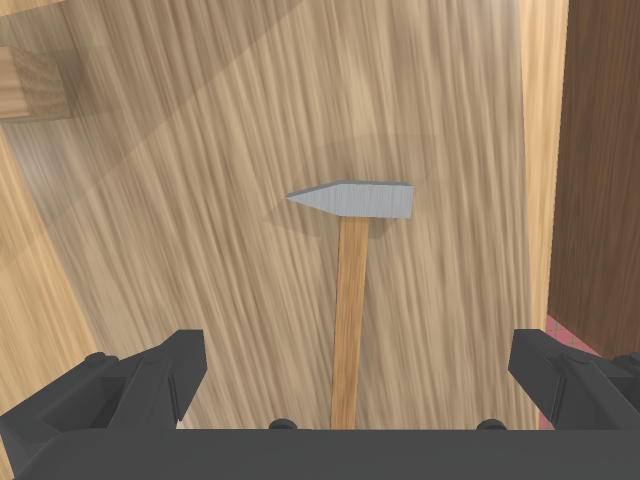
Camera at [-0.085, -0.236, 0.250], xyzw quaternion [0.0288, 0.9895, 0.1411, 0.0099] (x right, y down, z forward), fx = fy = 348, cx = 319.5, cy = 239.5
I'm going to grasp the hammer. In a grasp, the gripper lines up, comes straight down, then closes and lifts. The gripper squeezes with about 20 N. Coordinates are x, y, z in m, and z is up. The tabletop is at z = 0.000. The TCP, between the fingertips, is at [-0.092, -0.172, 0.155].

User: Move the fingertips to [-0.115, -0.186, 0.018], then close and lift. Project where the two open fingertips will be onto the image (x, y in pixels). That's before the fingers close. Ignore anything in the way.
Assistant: [302, 212] and [442, 211]

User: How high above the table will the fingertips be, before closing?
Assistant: 0.018 m

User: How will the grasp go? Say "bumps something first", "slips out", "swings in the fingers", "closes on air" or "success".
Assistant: bumps something first
